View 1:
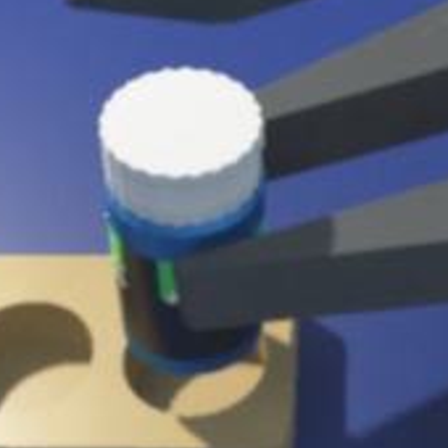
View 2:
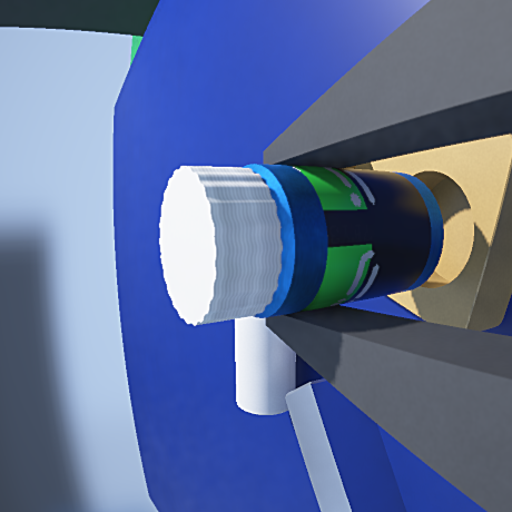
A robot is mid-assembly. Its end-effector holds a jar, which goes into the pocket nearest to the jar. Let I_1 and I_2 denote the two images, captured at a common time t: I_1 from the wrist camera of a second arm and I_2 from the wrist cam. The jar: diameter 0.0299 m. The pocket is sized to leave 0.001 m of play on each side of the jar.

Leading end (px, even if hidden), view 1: (193, 325)
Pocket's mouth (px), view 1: (194, 356)
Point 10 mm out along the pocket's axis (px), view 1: (189, 326)
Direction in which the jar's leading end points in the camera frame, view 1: [0.01, 0.65, 0.76]
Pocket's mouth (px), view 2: (427, 229)
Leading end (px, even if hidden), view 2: (401, 231)
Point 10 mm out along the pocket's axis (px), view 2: (400, 229)
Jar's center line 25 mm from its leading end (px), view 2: (323, 236)
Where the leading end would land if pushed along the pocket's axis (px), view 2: (429, 231)
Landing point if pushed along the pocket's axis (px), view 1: (199, 356)
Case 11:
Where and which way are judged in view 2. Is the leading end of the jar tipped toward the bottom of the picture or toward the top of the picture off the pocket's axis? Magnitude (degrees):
Up, 1 deg
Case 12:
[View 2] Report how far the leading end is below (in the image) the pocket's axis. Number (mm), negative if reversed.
0.5
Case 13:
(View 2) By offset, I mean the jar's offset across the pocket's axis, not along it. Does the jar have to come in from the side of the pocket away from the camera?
No
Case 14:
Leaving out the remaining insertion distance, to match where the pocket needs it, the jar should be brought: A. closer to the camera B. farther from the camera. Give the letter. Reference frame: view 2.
B
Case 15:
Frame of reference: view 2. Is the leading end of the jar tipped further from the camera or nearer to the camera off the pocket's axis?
Further
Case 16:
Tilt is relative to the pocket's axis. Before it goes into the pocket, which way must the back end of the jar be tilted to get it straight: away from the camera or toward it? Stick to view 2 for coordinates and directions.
The back end must be tilted 4° away from the camera.
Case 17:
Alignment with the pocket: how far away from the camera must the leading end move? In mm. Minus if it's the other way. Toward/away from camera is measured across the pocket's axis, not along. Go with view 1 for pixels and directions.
0.4
